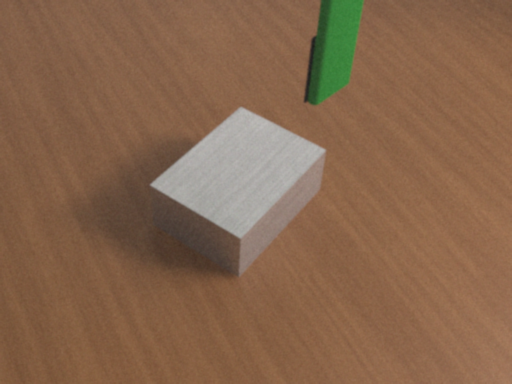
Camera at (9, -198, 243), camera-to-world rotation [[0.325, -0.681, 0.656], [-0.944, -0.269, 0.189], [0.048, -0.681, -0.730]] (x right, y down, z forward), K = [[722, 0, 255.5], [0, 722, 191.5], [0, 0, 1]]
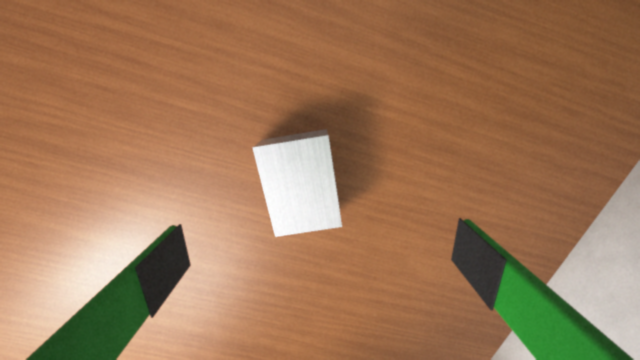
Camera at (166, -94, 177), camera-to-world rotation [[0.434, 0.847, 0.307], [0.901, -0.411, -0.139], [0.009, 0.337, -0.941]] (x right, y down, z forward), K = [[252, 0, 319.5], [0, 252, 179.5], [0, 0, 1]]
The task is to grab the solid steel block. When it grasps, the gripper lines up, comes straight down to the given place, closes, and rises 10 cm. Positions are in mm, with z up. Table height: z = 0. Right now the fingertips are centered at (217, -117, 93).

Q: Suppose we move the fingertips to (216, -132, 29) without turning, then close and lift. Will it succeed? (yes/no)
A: no

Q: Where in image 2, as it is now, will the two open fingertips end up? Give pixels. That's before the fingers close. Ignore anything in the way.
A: (215, 193) and (379, 190)

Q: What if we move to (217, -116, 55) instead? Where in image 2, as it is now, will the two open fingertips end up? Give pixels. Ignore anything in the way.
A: (222, 202) and (419, 198)

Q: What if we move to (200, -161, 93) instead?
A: (66, 253) and (332, 247)
